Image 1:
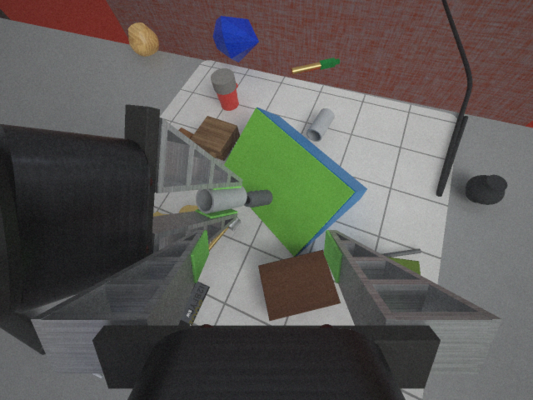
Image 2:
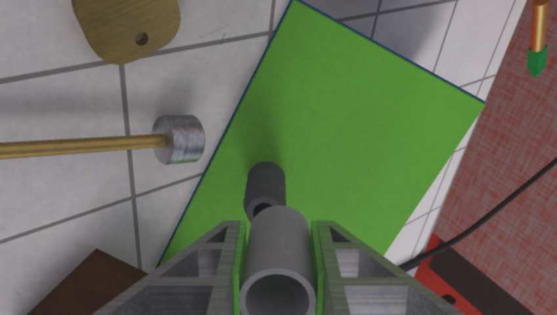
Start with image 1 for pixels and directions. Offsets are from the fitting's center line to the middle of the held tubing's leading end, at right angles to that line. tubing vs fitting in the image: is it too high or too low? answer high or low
high
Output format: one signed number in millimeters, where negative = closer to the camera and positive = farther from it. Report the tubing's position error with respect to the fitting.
-2.2
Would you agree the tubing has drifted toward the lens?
Yes
